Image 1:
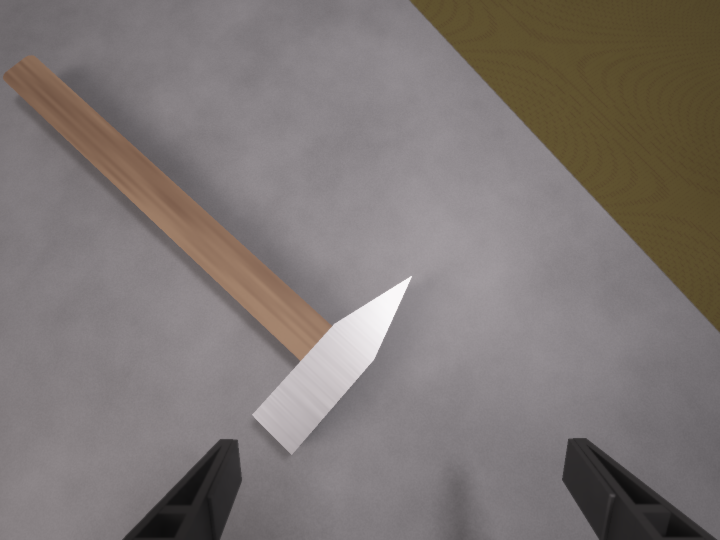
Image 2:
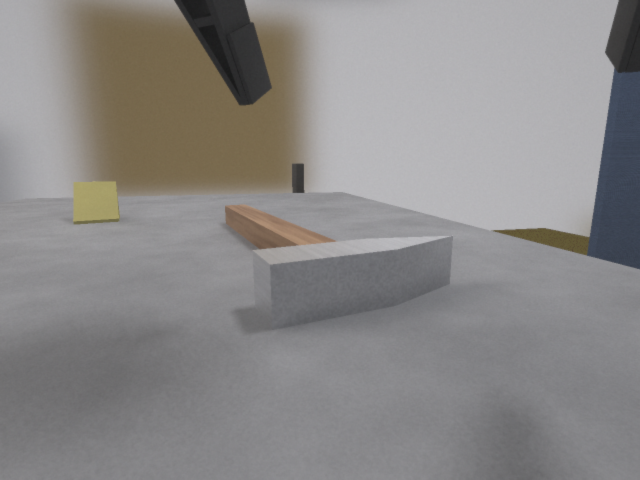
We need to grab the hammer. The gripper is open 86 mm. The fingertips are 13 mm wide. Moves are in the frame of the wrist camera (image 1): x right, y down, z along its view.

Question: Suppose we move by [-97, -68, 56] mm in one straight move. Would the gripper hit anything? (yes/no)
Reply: no

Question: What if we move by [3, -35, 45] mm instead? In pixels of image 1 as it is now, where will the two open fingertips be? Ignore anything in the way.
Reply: [285, 310] and [512, 308]

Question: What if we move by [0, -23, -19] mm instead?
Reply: [214, 393] and [608, 391]

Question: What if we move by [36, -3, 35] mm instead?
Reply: [370, 403] and [615, 402]

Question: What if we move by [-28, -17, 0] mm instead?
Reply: [135, 397] and [458, 396]
